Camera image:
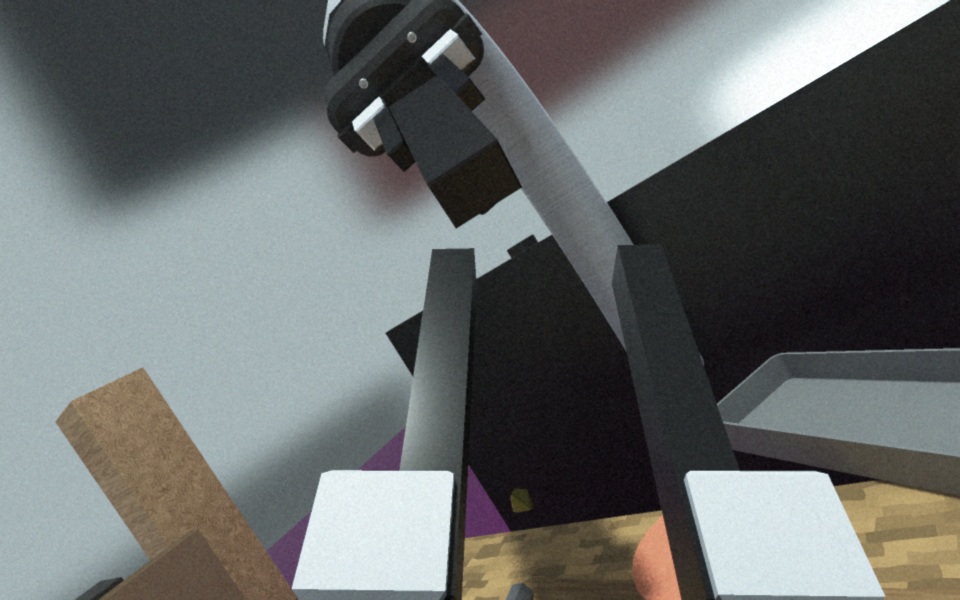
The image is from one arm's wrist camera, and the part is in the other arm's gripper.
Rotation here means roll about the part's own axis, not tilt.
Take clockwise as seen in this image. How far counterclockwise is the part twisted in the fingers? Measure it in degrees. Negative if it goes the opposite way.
-9.7

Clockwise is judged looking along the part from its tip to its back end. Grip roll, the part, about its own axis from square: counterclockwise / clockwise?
clockwise

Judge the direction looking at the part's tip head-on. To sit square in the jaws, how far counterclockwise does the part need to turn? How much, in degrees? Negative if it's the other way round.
+9.7
